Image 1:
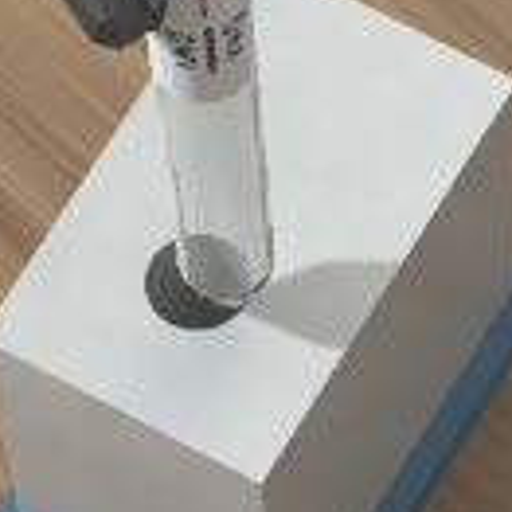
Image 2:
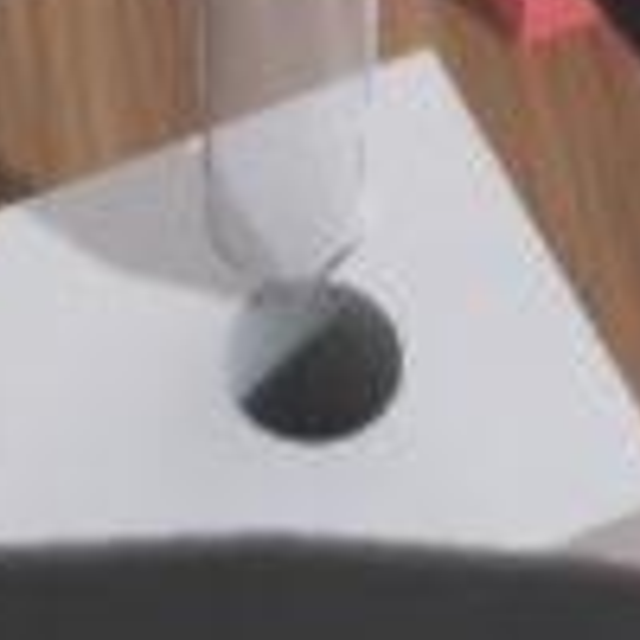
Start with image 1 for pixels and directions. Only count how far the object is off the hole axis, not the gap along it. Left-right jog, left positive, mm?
3.3 mm

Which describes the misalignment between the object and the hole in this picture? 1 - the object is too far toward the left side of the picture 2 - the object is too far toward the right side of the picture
2

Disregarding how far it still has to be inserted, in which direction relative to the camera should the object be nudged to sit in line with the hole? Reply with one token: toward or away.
away

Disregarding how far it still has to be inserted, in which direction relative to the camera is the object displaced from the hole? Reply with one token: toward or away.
toward

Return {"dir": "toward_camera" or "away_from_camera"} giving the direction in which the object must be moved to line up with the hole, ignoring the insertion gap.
{"dir": "away_from_camera"}
